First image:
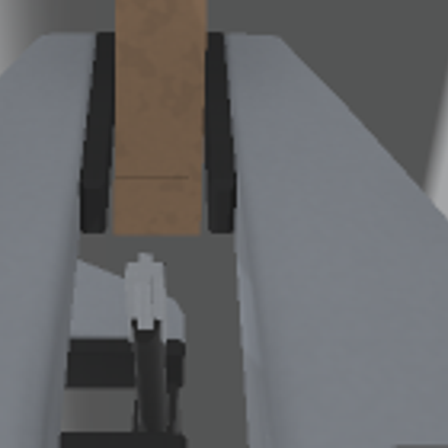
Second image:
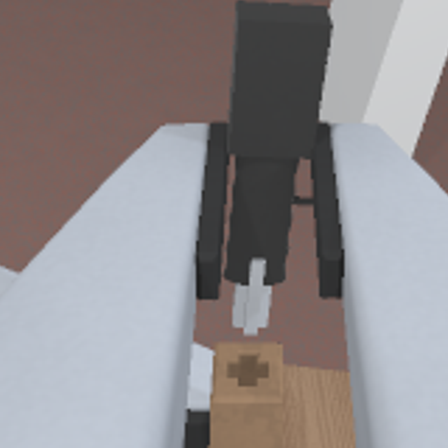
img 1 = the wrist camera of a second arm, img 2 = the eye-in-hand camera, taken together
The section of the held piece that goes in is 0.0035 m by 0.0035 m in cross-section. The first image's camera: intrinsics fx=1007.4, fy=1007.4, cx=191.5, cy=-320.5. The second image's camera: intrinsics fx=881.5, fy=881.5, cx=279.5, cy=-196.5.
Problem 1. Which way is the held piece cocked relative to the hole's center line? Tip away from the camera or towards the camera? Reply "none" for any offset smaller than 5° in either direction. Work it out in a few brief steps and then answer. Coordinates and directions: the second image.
If it were straight, the held piece would be seen about 47° from end-on
It's seen about 50° from end-on
Its back end leans 50 - 47 = 3° away from the camera, so its tip points towards the camera
=> none
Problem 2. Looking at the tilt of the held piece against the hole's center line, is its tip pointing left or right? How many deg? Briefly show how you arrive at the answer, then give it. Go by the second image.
Tip at (249, 322)
30 mm back along its center line: (279, 49)
If it were straight, that would be at (256, 56)
The difference has a component of 22.9 px right
At about 10.37 px/mm, that's 22.9 / 10.37 = 2.2 mm
Its back end leans asin(2.2 / 30) = 4° that way, so its tip points left
=> left, 4°
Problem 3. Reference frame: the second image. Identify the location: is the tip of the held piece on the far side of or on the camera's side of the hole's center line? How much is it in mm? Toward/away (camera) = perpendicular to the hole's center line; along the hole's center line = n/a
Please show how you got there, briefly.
The second image: tip at (249, 322), hole at (247, 368)
The first image: tip at (144, 268), hole at (157, 206)
Let g be the gap along the axis, d the offset away from the second image's camera, and s the offset to the right in the second image
s ≈ 0.0 mm
In the second image it looks 4.0 mm out along the axis: 0.7 g + 0.71 d = 4.0
In the first image it looks -1.1 mm across the axis (right is positive): 1.0 d = -1.1
Solving: g = 6.8 mm, d = -1.1 mm
=> camera's side, 1.1 mm
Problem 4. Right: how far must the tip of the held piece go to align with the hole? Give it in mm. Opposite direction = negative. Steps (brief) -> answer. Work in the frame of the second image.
Tip at (249, 322), hole at (247, 368)
Gap along the axis ≈ 6.8 mm
Pushed straight in, it lands at (247, 378)
Its miss has a component of 0.4 px right
Scale that way ≈ 9.51 px/mm
Offset = 0.4 / 9.51 = 0.0 mm
=> 0.0
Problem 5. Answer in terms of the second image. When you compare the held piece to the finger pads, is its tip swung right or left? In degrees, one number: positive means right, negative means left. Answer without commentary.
-6
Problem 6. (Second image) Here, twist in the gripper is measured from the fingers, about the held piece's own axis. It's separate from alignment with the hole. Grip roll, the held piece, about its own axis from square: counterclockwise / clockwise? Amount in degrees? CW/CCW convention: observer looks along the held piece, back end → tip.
counterclockwise, 5°
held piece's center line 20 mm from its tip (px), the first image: (154, 423)
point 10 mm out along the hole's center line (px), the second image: (249, 288)
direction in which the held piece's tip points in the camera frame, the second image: [-0.10, 0.98, 0.16]
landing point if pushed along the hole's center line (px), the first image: (145, 206)
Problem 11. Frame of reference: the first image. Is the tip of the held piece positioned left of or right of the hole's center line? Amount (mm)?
left, 1.1 mm
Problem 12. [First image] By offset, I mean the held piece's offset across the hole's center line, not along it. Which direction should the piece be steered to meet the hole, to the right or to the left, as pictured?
It should be steered to the right.
